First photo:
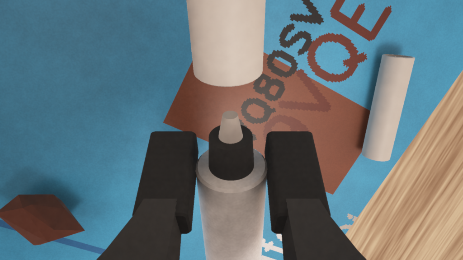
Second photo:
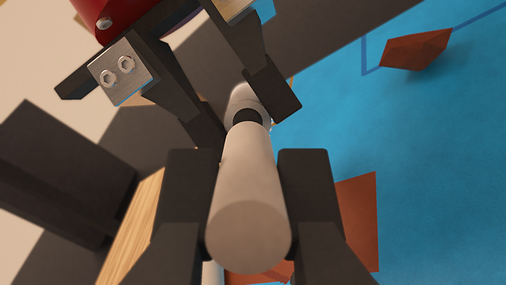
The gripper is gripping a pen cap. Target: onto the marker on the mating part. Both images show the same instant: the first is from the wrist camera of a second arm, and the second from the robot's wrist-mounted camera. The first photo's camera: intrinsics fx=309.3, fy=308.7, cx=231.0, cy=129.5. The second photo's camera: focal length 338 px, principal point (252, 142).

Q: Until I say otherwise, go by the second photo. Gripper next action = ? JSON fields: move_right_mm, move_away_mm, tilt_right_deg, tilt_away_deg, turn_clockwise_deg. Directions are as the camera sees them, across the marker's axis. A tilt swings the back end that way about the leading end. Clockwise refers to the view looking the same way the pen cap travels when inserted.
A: {"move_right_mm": -0.2, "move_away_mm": 0.0, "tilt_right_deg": 0, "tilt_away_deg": 0, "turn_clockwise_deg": 0}
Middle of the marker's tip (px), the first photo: (230, 114)
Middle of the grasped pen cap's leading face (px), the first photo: (228, 71)
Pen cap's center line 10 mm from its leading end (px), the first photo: (226, 20)
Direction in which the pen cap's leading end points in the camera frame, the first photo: [0.02, 0.81, 0.59]
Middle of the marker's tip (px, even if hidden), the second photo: (247, 133)
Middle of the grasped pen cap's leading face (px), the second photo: (248, 142)
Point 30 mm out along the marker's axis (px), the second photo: (246, 166)
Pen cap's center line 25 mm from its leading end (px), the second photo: (248, 175)
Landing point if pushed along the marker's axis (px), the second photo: (248, 133)
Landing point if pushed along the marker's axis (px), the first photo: (229, 114)
